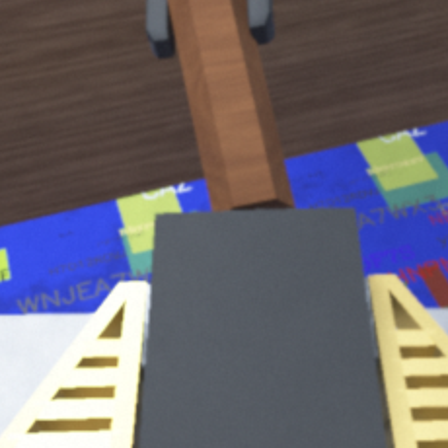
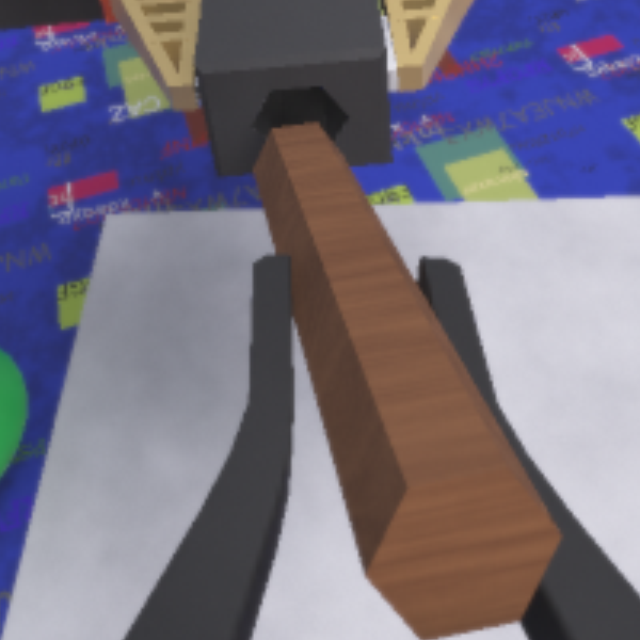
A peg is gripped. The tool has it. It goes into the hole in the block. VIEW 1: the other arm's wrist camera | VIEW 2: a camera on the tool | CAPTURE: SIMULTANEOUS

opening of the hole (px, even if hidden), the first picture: (253, 258)
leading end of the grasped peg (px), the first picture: (255, 216)
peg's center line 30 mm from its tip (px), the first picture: (218, 51)
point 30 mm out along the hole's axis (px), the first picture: (249, 125)
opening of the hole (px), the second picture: (300, 121)
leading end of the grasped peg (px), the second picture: (298, 163)
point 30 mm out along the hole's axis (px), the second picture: (306, 289)
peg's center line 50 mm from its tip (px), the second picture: (391, 383)
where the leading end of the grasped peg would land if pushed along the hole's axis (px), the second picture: (297, 122)
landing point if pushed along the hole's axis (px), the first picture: (256, 258)
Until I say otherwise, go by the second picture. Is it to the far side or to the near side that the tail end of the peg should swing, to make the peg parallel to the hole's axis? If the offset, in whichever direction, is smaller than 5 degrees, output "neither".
far side
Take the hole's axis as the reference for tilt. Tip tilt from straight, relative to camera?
22° away from the camera.
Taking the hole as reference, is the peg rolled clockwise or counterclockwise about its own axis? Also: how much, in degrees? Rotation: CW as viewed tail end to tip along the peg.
clockwise, 2 degrees
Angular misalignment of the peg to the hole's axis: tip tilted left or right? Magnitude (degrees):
left, 8 degrees
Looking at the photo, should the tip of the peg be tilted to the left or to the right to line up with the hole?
To the right.
